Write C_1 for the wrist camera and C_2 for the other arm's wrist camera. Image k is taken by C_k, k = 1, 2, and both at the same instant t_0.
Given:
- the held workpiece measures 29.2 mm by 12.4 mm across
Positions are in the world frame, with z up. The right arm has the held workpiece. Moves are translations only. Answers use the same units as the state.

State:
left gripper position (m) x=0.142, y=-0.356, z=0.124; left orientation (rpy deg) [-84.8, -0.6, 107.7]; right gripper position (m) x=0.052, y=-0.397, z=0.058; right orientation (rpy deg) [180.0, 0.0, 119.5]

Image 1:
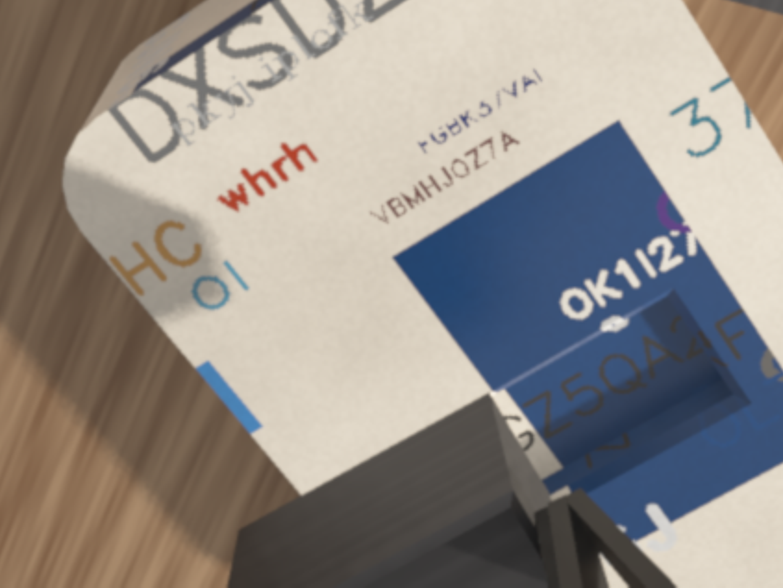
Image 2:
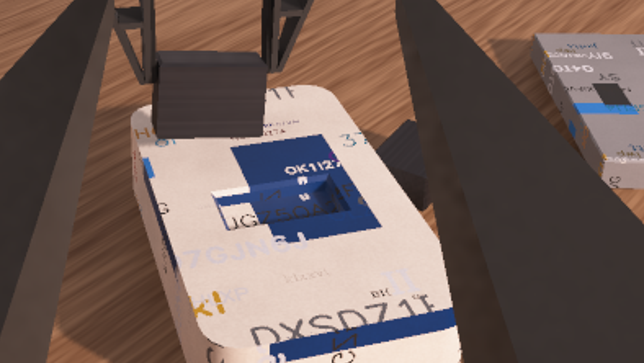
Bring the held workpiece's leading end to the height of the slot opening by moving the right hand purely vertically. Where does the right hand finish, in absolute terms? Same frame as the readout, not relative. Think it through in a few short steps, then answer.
Now at x=0.052, y=-0.397, z=0.058
Move by x=0.000, y=0.000, z=-0.017
x: 0.052 + 0.000 = 0.052
y: -0.397 + 0.000 = -0.397
z: 0.058 - 0.017 = 0.041
=> x=0.052, y=-0.397, z=0.041

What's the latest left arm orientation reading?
[-84.8, -0.6, 107.7]
